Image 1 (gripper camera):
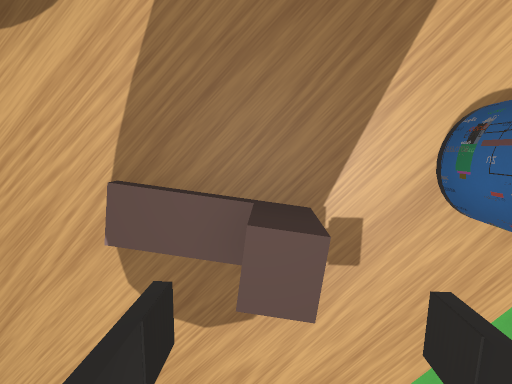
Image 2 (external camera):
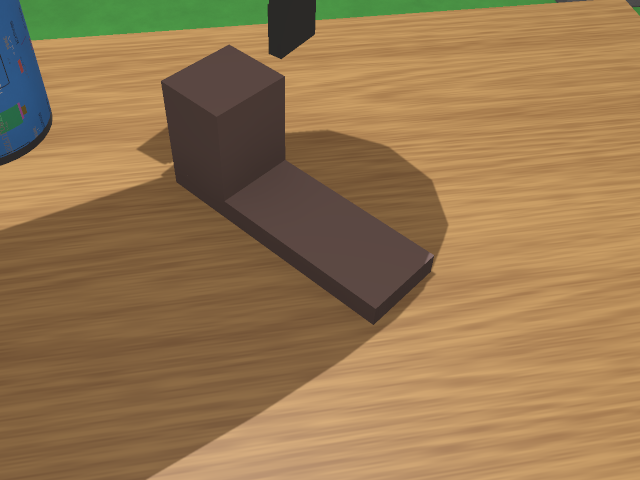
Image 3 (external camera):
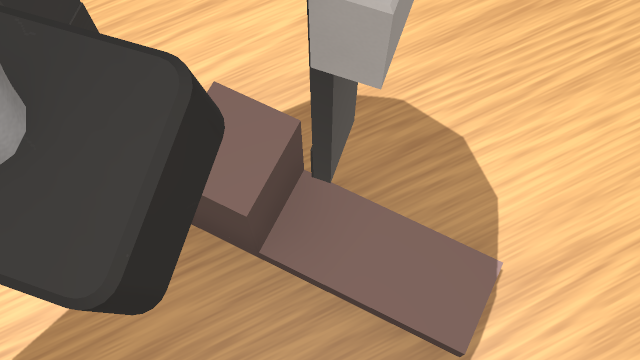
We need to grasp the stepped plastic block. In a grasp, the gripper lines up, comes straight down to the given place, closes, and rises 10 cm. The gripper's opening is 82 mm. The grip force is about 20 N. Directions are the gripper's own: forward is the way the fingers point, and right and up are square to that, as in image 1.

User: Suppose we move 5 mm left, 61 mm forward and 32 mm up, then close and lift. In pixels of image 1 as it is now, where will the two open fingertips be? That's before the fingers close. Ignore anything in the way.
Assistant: (202, 191) and (357, 194)

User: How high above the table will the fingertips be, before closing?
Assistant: 36 mm

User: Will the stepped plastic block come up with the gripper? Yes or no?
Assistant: No
